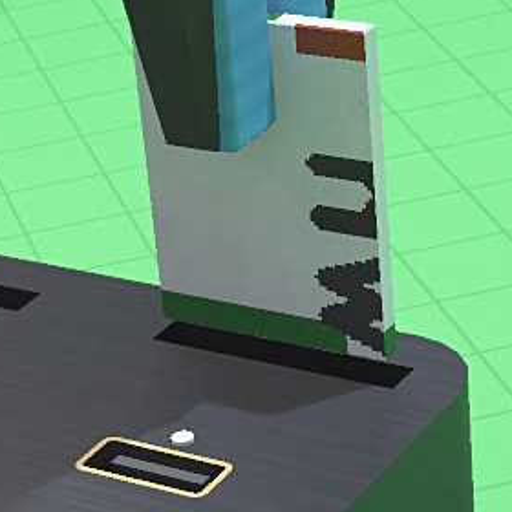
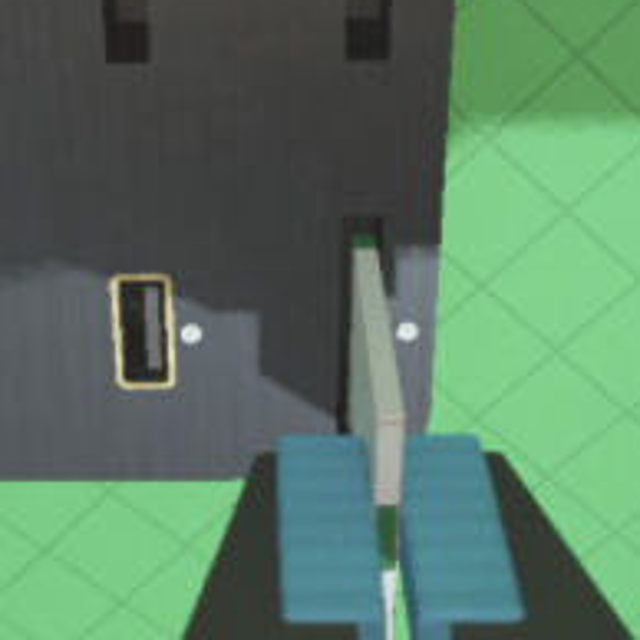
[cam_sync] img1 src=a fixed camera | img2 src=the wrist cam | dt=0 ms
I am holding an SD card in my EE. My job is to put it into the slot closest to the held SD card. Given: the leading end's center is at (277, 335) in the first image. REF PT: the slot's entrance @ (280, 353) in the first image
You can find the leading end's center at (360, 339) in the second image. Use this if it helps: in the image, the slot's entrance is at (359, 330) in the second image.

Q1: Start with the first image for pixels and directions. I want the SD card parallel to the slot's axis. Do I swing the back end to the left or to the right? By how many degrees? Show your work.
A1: Leading end at (277, 335)
20 mm back along its center line: (259, 139)
If it were straight, that would be at (259, 139)
The difference has a component of 0.1 px to the left
At about 11.19 px/mm, that's 0.1 / 11.19 = 0.0 mm
Its back end leans asin(0.0 / 20) = 0° that way
So: 0°
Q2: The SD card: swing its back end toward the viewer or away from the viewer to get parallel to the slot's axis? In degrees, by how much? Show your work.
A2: If it were straight, the SD card would be seen about 62° from end-on
It's seen about 62° from end-on
Its back end leans 62 - 62 = 0°
So: 0°
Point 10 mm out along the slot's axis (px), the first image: (271, 258)
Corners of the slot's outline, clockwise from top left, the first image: (151, 339), (175, 320), (414, 368), (393, 389)
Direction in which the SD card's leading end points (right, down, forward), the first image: [0.13, 0.86, 0.50]
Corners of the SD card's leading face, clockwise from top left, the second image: (352, 234), (373, 234), (367, 437), (347, 437)
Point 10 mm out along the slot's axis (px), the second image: (366, 382)
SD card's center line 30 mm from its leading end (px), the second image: (384, 525)
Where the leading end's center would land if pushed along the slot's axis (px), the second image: (358, 330)
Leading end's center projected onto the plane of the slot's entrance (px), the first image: (279, 353)
